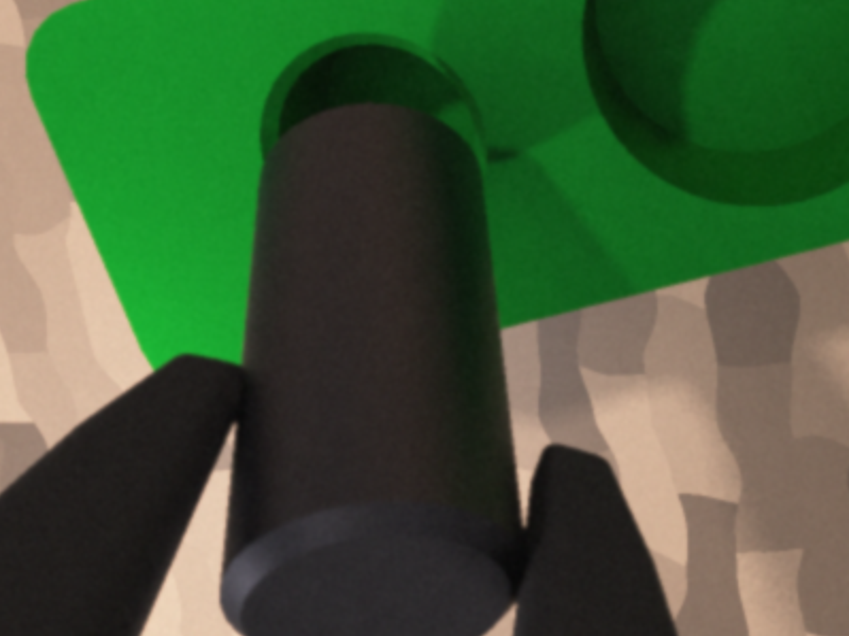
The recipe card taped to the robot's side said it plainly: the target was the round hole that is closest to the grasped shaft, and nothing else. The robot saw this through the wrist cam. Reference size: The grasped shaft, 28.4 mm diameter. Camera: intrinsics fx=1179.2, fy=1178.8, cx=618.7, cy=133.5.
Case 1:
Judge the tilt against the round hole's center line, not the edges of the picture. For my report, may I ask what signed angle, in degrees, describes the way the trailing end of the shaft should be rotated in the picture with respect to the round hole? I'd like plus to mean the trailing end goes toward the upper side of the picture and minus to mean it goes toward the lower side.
+24°
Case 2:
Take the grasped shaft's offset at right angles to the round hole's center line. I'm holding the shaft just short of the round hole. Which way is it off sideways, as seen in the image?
Right.
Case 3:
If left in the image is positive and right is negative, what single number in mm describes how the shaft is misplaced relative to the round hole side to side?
-3.4 mm
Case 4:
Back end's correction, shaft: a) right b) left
b
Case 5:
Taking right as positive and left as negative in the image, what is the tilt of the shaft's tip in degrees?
-12°
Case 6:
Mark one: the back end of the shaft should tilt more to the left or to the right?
left
